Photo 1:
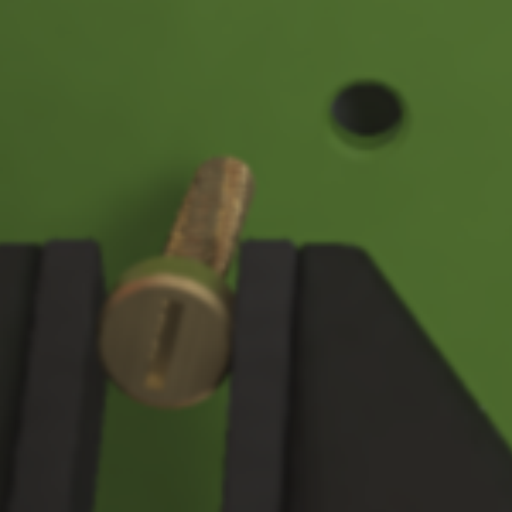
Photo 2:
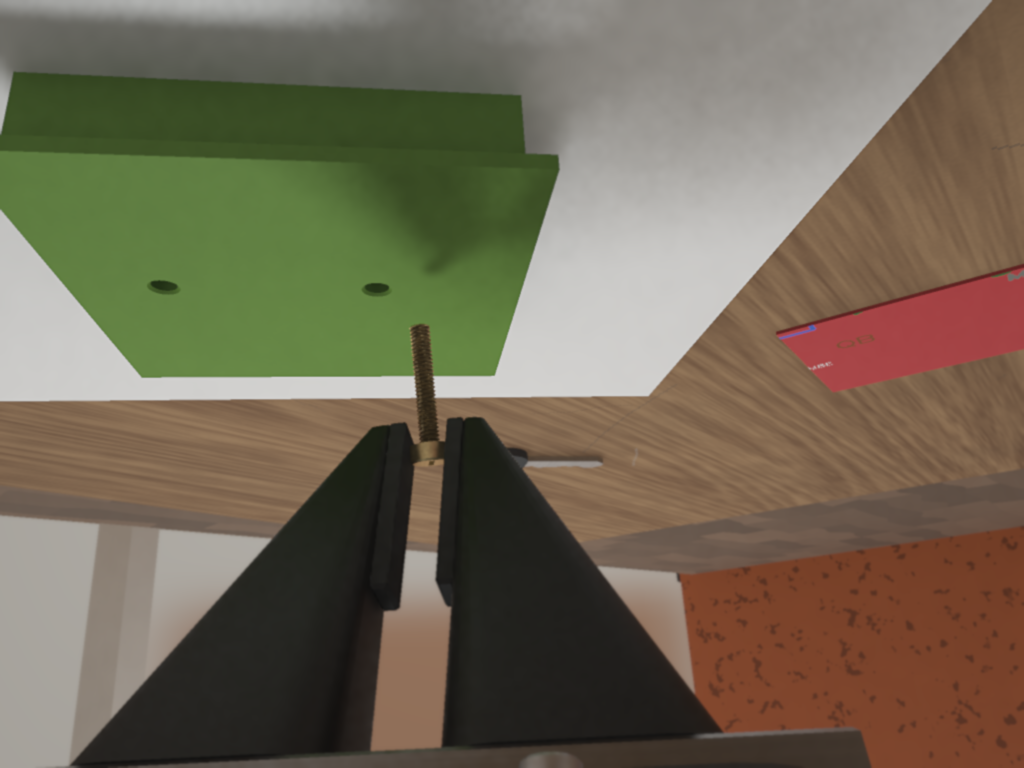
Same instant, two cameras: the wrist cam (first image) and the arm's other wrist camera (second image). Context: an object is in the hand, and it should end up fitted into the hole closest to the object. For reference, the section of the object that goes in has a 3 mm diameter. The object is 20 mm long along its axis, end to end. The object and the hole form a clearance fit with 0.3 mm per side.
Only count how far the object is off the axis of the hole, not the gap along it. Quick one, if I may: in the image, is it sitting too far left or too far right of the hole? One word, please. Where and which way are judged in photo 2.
right
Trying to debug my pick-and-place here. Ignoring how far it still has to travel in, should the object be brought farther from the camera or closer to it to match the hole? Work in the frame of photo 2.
Farther
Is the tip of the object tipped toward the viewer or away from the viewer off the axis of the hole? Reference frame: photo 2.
Toward
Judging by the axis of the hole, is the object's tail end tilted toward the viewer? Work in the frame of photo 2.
No
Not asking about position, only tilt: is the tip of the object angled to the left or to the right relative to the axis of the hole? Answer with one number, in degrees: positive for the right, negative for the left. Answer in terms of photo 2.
-4
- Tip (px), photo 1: [224, 184]
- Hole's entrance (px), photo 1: [365, 120]
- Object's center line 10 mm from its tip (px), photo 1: [196, 258]
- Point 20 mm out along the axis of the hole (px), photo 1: [353, 311]
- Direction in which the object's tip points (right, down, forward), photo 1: [0.04, -0.29, 0.96]
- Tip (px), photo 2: [419, 326]
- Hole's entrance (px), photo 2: [376, 289]
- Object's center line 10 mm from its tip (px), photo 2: [425, 393]
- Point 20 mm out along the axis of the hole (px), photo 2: [376, 417]
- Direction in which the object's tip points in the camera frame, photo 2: [-0.11, -0.96, 0.25]
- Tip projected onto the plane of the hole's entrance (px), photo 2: [418, 284]
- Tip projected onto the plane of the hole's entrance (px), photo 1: [234, 125]
